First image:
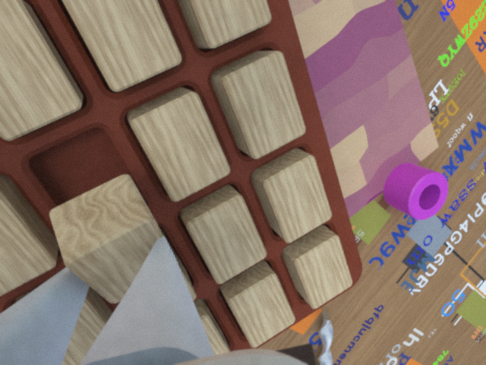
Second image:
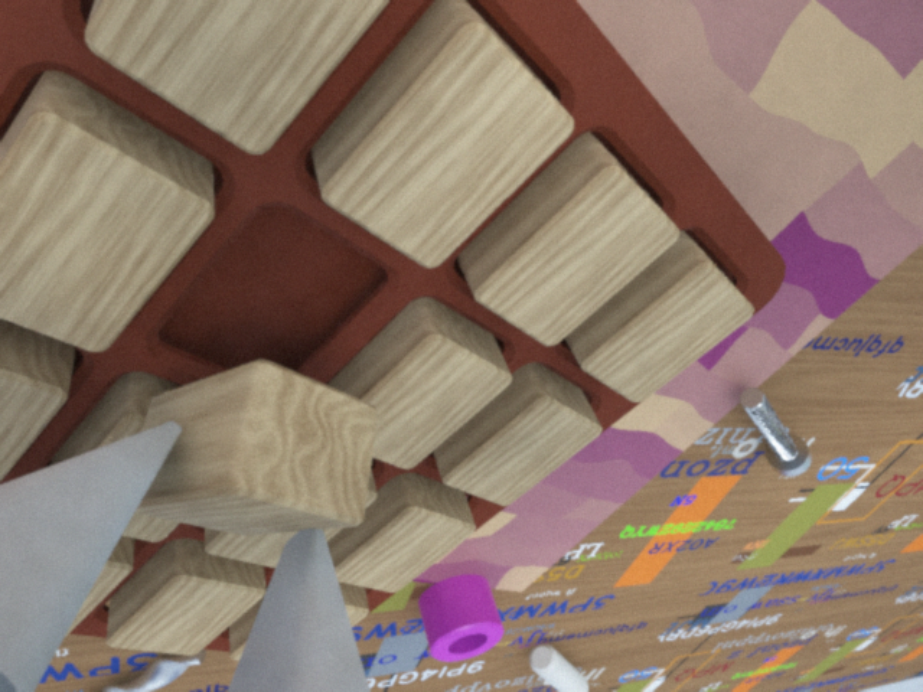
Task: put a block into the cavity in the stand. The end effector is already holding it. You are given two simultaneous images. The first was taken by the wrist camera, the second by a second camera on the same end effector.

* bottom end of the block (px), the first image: (109, 218)
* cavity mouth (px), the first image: (92, 187)
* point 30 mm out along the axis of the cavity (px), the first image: (92, 218)
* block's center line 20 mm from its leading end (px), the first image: (128, 261)
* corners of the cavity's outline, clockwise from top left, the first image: (22, 161), (102, 124), (152, 209), (83, 245)
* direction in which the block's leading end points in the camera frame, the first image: [-0.51, -0.66, 0.54]
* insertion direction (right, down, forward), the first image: [-0.36, -0.32, 0.88]
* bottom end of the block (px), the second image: (264, 401)
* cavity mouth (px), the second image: (275, 314)
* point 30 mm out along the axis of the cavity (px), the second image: (289, 426)
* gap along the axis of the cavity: 16.2 mm
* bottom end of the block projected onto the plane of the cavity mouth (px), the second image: (258, 344)
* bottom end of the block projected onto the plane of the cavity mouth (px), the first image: (108, 202)
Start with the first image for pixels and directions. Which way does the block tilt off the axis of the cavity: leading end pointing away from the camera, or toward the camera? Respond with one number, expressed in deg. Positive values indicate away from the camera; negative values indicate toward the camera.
-25.4
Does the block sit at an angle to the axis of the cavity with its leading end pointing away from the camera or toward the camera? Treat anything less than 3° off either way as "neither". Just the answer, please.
toward
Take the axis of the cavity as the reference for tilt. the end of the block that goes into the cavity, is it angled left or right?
left
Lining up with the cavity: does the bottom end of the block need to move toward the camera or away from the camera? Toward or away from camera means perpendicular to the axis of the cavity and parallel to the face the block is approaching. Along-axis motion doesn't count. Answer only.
toward
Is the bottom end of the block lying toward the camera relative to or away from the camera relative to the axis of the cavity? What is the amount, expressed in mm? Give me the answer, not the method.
away, 6.6 mm
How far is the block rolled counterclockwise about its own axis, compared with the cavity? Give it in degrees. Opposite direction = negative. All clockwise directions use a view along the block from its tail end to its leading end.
-2.2
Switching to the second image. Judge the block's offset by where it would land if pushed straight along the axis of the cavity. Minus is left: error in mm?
-3.9 mm
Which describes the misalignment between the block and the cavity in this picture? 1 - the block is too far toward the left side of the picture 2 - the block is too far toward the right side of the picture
1
